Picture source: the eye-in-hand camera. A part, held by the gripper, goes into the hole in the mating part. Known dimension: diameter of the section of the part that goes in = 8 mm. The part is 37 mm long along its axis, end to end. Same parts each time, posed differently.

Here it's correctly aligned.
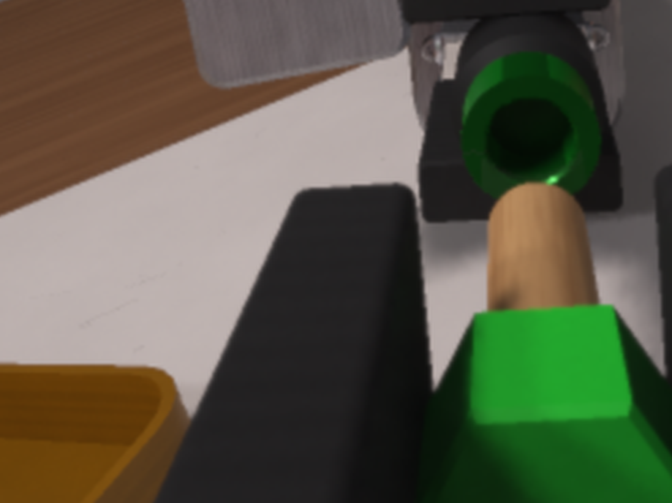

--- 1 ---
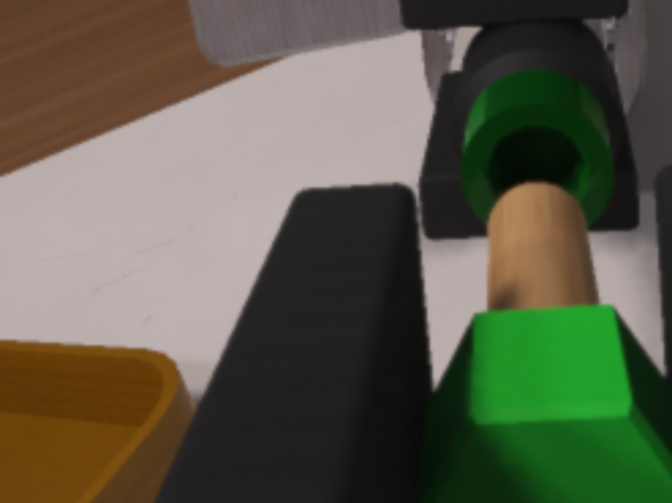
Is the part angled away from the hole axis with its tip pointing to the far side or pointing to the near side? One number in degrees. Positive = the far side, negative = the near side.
4

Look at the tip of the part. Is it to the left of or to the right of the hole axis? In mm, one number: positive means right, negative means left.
-0.1

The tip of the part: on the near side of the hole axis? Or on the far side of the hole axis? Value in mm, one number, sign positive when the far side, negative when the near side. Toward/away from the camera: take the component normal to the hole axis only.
-0.1
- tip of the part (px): (537, 229)
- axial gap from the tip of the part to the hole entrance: 10.7 mm

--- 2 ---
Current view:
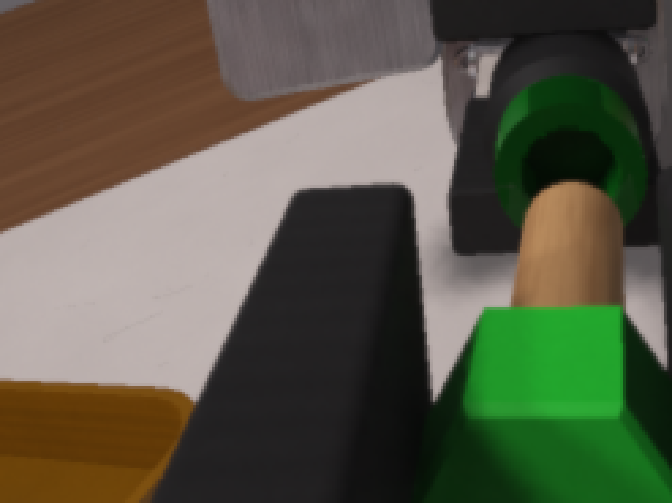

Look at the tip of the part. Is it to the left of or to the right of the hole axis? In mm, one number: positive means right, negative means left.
0.0

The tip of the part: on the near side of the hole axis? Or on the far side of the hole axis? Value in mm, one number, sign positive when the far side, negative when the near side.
0.1
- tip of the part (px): (573, 228)
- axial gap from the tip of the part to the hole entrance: 11.4 mm

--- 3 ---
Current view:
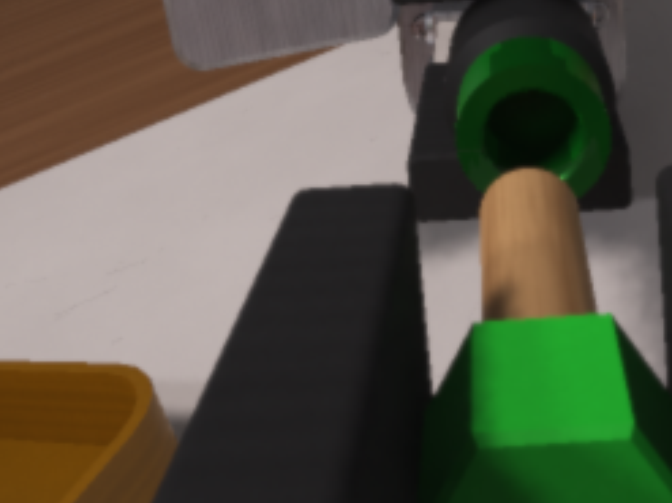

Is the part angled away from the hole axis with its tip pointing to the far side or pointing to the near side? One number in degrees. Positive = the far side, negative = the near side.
-2

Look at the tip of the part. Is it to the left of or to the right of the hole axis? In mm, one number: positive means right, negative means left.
-0.9

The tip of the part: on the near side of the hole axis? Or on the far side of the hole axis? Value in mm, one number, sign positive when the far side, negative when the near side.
2.8
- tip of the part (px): (529, 213)
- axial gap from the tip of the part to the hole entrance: 9.5 mm

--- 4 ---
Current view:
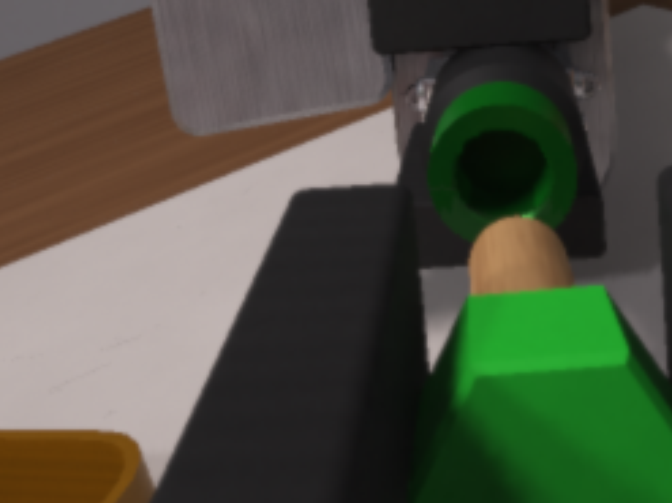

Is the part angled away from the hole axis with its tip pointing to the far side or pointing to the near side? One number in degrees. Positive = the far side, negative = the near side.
5

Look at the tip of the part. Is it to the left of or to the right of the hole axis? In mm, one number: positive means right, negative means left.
1.3

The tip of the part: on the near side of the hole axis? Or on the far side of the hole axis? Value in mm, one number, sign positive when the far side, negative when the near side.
3.3
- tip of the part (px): (518, 264)
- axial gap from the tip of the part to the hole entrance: 12.8 mm

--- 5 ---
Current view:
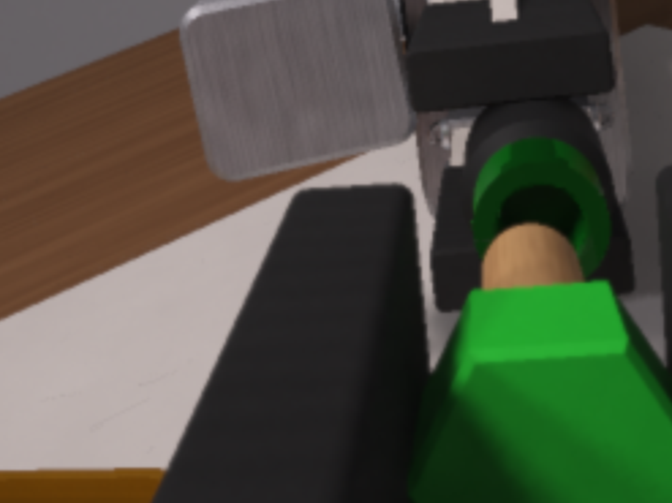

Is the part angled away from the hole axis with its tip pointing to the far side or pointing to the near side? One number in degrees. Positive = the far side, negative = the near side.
6

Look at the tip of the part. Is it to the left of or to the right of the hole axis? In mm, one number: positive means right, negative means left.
-1.3

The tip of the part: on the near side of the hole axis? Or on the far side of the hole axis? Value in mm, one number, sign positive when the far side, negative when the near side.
-4.1
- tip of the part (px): (531, 273)
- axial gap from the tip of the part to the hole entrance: 21.4 mm

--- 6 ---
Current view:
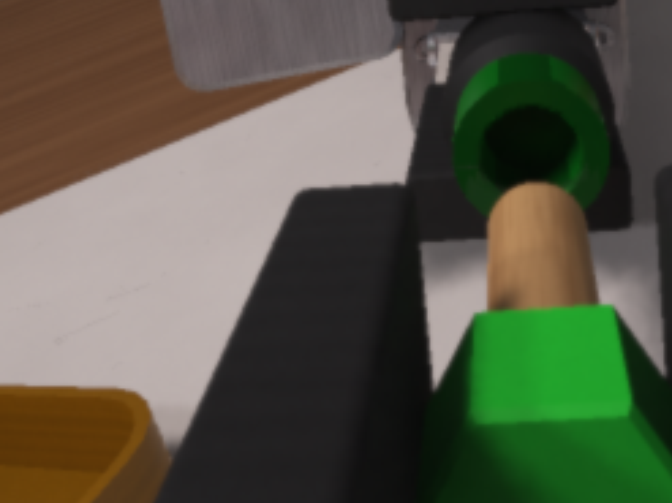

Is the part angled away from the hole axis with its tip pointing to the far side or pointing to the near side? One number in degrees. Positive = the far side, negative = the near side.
0

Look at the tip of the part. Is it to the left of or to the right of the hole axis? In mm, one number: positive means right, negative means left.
0.1

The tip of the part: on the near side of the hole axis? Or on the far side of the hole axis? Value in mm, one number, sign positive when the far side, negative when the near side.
3.4
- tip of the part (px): (537, 229)
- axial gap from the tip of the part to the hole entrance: 8.0 mm

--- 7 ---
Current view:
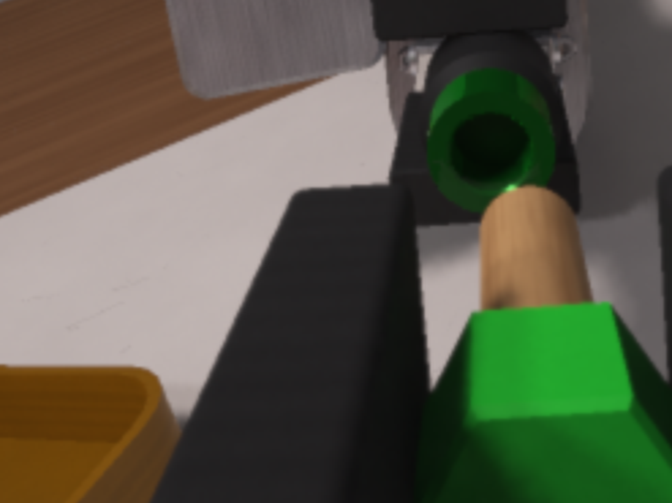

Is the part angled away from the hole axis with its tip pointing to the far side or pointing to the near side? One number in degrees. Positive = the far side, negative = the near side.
1

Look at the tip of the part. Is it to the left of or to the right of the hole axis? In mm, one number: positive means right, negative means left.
3.1

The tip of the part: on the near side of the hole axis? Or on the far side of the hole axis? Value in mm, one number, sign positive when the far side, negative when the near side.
-3.8
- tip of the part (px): (529, 233)
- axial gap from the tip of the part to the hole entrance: 29.4 mm
